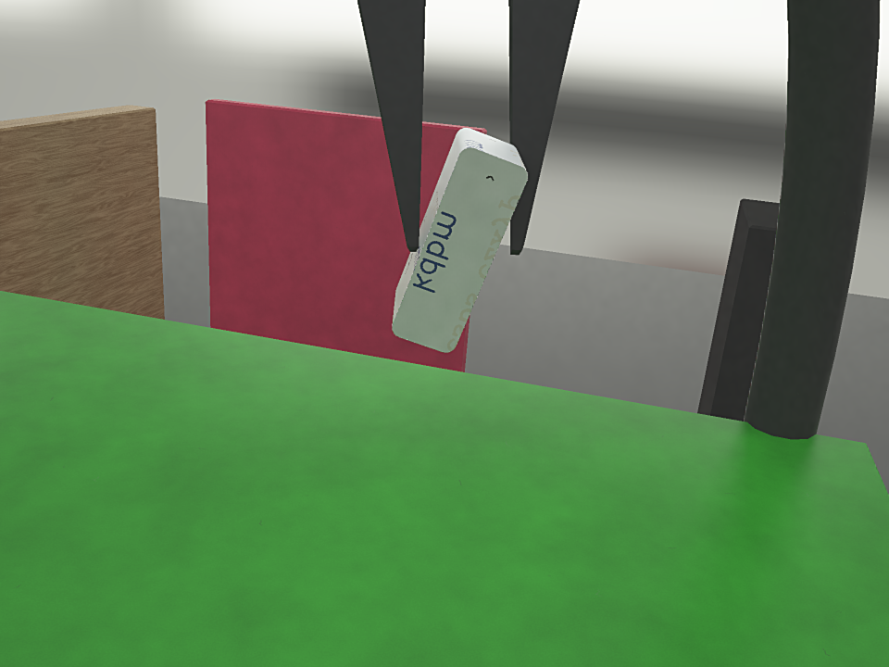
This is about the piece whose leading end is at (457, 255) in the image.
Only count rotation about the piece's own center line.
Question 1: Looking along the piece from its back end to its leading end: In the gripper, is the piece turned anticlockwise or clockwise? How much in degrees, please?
anticlockwise, 19.1°
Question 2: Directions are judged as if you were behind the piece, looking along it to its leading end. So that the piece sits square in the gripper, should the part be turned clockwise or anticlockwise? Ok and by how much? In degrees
clockwise, 19.1°
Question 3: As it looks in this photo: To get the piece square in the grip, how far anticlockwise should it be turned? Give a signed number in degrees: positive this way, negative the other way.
19.1
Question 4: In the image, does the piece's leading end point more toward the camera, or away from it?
toward
